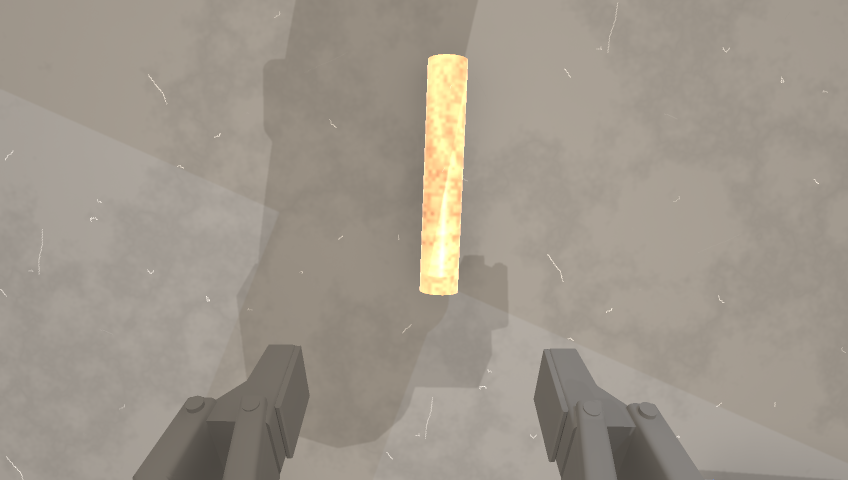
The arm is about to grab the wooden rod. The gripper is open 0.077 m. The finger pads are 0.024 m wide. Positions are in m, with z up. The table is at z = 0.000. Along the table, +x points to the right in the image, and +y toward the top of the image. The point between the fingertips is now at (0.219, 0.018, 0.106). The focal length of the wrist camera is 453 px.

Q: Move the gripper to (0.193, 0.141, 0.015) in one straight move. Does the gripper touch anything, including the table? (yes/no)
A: yes

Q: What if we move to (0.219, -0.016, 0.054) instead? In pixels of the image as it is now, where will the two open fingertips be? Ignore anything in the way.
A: (337, 397) and (507, 399)

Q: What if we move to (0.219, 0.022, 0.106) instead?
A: (305, 358) and (538, 361)
